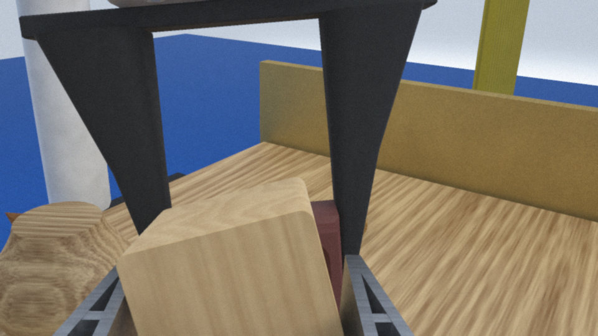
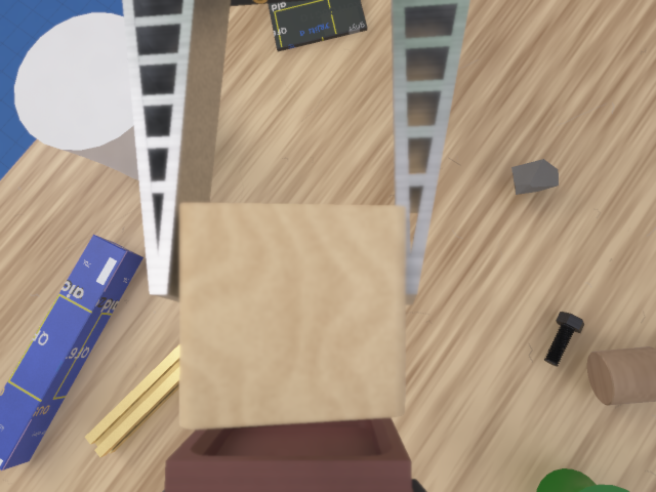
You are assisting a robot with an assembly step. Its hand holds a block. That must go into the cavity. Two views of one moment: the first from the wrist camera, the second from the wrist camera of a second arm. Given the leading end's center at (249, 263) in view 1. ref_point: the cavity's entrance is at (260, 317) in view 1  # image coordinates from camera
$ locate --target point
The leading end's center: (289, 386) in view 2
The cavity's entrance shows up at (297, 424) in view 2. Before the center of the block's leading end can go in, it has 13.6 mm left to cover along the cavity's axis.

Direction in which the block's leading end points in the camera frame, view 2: [0.00, 1.00, 0.00]
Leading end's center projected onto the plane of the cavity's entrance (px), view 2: (288, 460)
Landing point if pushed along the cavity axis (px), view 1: (251, 240)
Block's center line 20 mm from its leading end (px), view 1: (243, 295)
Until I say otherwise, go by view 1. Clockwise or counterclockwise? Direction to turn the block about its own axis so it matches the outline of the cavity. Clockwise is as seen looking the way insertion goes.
Clockwise
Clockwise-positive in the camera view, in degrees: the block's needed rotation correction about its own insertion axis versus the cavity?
9°
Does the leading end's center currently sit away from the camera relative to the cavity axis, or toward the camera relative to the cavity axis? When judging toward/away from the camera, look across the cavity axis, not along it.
Toward
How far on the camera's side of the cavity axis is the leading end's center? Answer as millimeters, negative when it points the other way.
+23
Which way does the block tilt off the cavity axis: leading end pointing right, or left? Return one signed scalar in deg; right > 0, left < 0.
+1
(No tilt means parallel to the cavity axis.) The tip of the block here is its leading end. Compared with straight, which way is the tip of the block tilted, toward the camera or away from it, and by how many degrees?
Away from the camera, 6°
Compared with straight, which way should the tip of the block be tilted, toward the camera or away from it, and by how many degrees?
Toward the camera, 6°
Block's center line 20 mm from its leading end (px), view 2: (289, 282)
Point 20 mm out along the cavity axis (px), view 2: (297, 339)
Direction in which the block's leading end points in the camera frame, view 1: [-0.04, -0.15, 0.99]
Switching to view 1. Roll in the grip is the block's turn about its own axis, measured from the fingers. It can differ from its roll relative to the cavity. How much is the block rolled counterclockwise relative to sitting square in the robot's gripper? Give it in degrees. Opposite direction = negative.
+16
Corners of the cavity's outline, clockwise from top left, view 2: (235, 405), (368, 405), (384, 452), (196, 452)
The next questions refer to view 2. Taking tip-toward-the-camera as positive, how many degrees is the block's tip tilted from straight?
-6 degrees
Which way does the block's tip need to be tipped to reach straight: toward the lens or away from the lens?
Toward the lens, by 6°.
